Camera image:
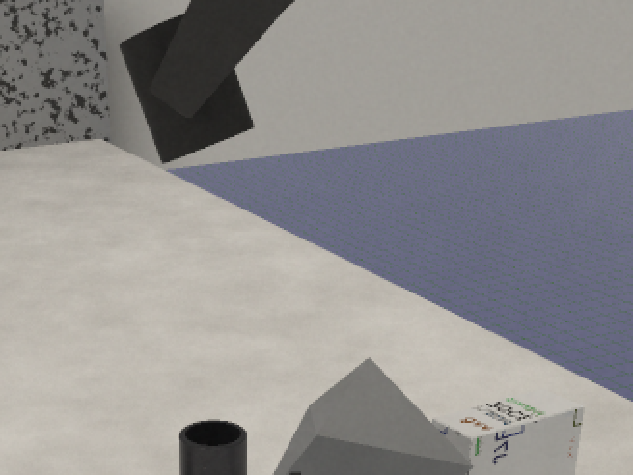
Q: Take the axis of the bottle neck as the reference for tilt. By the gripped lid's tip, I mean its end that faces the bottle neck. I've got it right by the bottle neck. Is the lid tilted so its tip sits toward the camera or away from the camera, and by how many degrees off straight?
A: Tip toward the camera, 9.8°
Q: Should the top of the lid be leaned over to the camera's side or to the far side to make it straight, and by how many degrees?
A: To the camera's side, 9.8 degrees.
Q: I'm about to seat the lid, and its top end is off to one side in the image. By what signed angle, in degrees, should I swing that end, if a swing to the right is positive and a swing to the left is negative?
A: 19.0°
